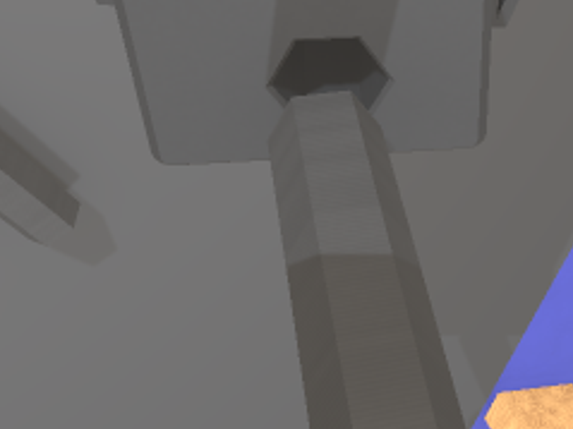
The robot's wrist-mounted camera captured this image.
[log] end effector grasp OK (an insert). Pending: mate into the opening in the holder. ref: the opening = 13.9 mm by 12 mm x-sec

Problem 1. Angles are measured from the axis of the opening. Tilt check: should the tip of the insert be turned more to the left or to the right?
right

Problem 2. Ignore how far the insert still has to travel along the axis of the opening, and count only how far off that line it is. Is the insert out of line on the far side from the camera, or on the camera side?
On the far side from the camera, 3.1 mm.

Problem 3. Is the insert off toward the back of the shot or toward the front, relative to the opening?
Toward the back

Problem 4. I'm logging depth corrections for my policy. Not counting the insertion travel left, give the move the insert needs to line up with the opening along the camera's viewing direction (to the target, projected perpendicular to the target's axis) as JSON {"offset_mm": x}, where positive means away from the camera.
{"offset_mm": -3.1}

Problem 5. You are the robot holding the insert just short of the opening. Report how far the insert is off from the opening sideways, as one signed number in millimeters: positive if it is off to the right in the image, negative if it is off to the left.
-0.9 mm
